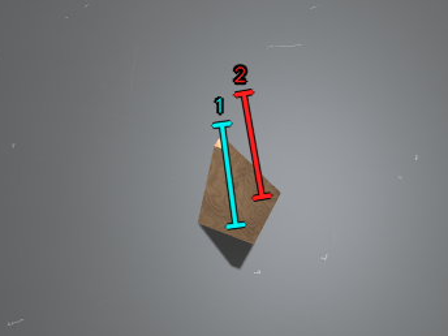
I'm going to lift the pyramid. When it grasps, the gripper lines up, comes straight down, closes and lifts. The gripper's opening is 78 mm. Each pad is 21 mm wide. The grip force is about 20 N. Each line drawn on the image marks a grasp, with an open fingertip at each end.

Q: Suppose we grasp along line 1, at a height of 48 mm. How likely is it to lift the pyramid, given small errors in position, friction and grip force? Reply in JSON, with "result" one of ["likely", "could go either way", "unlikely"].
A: {"result": "likely"}
